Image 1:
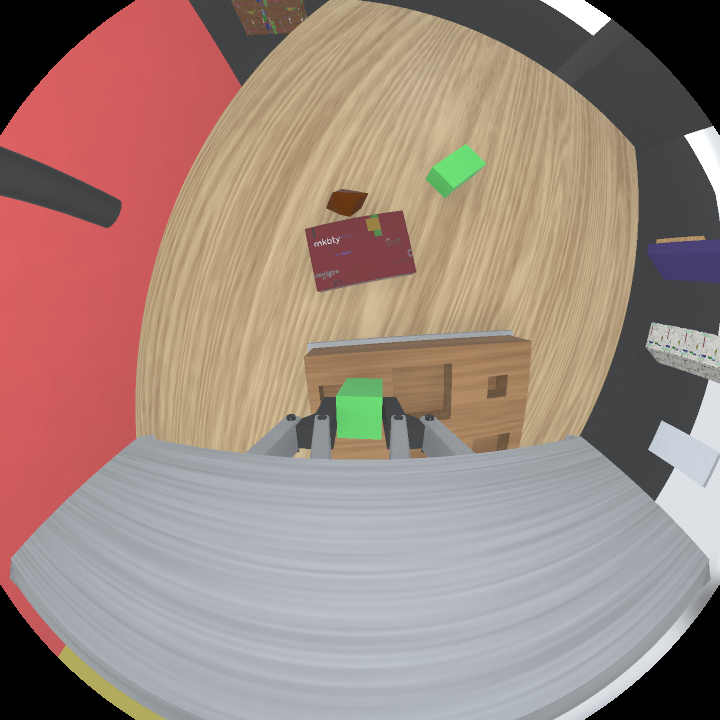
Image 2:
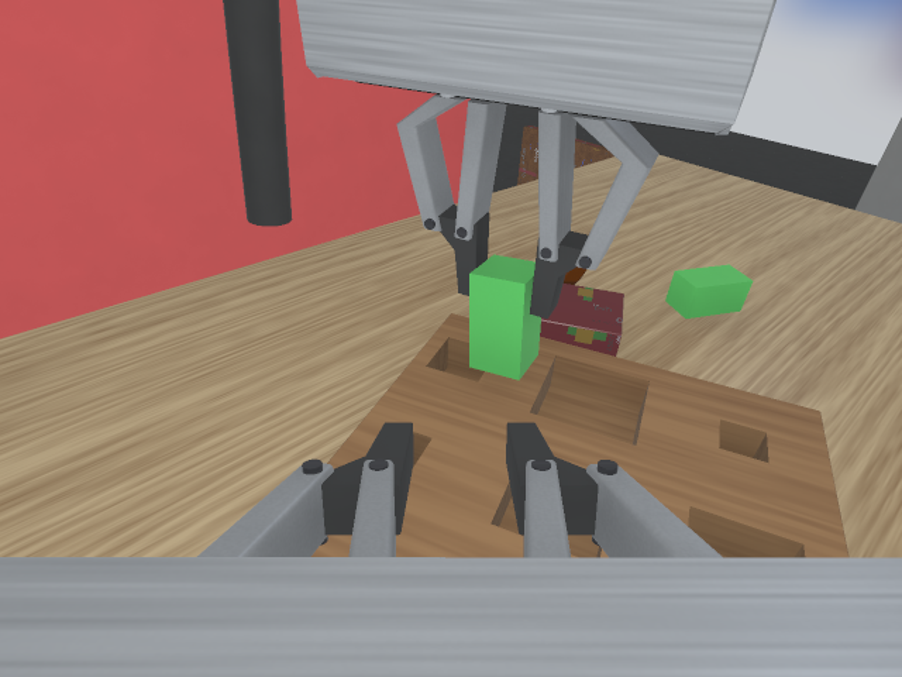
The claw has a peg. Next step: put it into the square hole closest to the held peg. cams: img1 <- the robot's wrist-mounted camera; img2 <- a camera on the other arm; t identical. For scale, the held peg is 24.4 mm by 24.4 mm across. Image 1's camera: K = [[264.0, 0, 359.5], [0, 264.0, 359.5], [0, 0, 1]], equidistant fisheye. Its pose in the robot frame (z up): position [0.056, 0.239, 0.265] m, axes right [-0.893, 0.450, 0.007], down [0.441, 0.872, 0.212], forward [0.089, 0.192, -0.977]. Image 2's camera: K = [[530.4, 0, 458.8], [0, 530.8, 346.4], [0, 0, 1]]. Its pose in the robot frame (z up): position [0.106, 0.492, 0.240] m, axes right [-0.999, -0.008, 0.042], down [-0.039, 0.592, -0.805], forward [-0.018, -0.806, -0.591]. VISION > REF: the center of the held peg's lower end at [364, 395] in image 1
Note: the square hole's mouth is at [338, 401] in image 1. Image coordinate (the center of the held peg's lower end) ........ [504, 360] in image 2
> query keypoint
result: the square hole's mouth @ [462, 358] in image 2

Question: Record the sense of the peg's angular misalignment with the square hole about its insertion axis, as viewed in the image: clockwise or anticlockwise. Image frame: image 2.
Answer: clockwise
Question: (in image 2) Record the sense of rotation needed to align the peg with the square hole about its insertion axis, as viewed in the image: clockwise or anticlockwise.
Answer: anticlockwise
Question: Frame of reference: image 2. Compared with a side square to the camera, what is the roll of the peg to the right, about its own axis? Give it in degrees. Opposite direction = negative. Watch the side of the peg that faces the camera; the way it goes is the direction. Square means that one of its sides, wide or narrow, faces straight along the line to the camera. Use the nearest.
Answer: -22
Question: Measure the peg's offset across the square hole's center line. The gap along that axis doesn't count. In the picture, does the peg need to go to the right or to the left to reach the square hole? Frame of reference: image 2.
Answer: It needs to go to the left.
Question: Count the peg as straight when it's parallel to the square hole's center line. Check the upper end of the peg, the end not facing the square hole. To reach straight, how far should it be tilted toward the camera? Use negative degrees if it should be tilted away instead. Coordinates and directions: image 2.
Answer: 6°
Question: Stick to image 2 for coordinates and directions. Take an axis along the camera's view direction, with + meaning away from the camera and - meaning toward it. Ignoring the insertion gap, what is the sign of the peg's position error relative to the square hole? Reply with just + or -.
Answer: -
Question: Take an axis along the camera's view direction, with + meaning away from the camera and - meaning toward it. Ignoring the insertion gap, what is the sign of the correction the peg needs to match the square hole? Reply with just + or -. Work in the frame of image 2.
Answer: +
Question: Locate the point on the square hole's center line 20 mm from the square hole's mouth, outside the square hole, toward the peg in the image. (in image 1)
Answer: [336, 413]
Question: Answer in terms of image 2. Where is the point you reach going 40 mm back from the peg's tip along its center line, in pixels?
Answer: [507, 280]
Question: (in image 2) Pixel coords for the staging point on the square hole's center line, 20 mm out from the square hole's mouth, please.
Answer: [464, 323]
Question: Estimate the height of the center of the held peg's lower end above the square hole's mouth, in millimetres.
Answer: 2.1 mm
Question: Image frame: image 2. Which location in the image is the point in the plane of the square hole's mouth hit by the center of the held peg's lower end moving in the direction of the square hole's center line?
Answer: [504, 364]
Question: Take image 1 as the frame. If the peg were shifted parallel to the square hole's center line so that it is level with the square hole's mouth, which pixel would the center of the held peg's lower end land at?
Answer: [364, 394]
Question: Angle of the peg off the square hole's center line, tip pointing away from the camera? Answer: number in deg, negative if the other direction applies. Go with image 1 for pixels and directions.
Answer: 4
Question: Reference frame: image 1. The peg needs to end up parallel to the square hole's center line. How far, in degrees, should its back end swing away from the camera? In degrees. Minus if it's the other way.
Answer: 4
